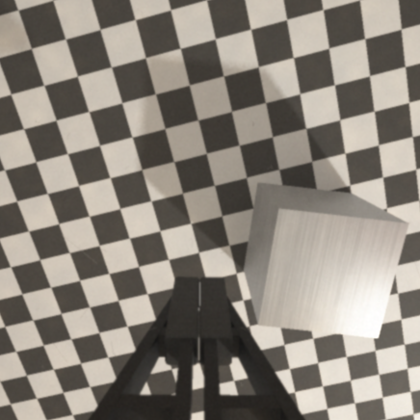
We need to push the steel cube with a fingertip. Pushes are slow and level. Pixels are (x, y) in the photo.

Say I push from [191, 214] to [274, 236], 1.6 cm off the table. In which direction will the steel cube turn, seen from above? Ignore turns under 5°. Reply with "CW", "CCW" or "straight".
straight
